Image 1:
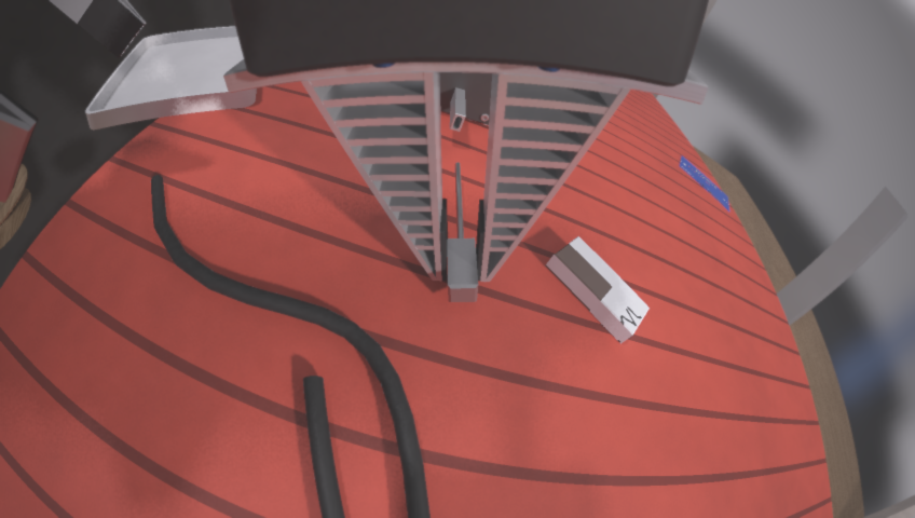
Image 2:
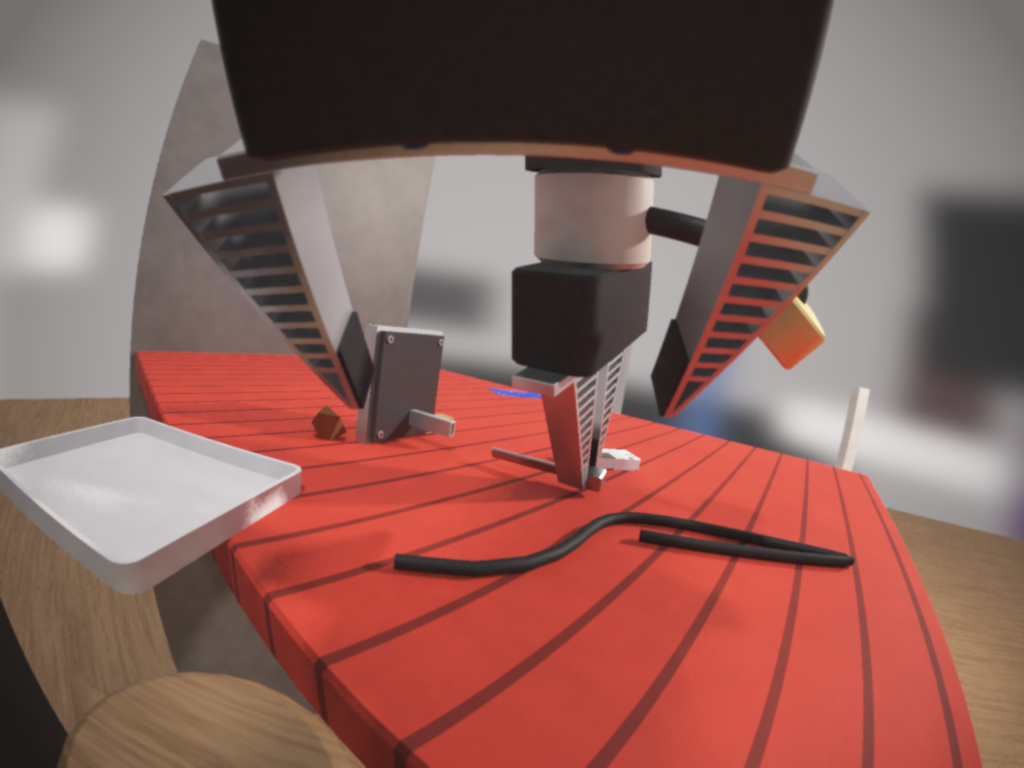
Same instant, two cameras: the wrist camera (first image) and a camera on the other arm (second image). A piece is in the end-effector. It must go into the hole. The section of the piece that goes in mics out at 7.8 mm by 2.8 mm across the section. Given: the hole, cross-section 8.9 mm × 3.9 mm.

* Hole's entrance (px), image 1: (457, 122)
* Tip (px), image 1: (457, 168)
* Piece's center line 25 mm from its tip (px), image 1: (458, 198)
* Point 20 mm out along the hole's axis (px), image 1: (457, 140)
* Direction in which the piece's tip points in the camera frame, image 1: [-0.03, -0.75, 0.66]
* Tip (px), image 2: (492, 452)
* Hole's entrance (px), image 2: (452, 429)
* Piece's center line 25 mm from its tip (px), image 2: (524, 460)
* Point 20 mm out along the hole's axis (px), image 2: (475, 436)
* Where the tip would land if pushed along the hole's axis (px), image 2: (453, 439)
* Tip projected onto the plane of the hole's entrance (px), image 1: (457, 135)

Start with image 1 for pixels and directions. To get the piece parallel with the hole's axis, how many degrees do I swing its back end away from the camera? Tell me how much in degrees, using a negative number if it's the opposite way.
1

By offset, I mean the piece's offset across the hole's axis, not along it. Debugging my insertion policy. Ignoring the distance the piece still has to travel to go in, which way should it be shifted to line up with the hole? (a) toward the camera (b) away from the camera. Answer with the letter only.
a

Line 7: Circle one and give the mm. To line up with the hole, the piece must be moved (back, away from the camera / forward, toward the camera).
Forward, toward the camera, 8.7 mm

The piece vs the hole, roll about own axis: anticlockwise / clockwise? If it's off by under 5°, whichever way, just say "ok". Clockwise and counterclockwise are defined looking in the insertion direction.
Anticlockwise

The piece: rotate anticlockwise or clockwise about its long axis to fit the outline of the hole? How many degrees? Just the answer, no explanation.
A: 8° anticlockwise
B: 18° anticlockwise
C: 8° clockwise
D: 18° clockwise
D
